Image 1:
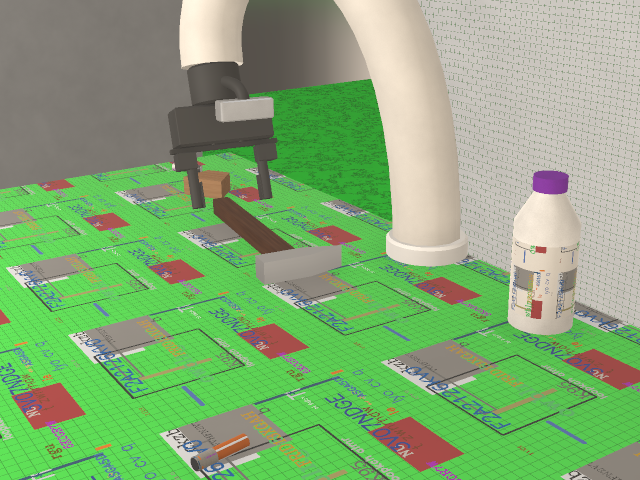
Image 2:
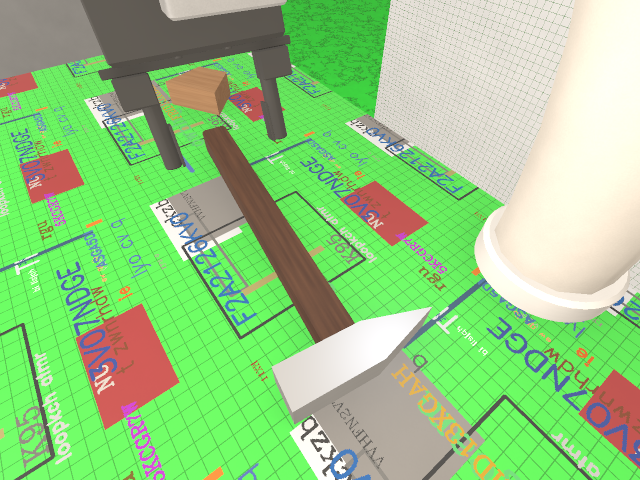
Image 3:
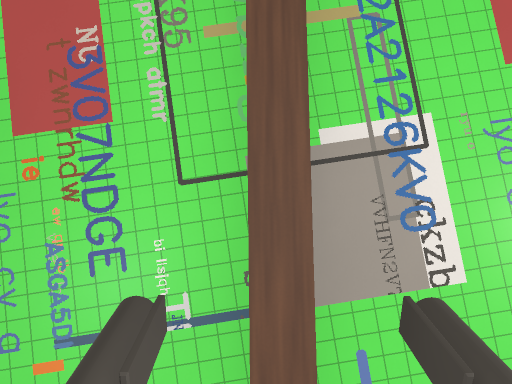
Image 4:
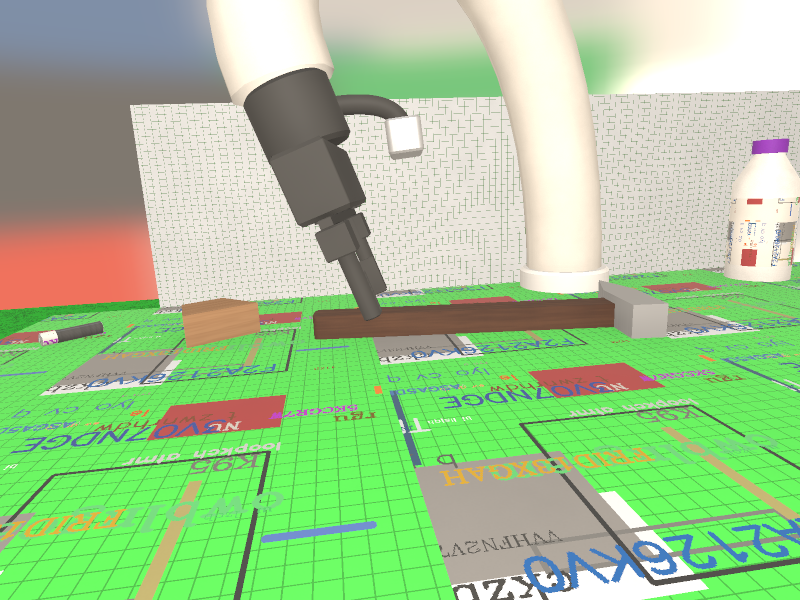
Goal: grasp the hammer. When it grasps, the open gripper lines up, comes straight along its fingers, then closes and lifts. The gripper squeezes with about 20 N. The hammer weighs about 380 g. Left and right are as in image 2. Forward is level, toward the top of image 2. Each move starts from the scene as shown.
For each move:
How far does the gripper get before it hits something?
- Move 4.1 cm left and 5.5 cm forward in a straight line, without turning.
All the way
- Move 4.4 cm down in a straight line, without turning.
About 2.2 cm
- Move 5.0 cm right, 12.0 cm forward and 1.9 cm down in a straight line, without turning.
About 3.3 cm
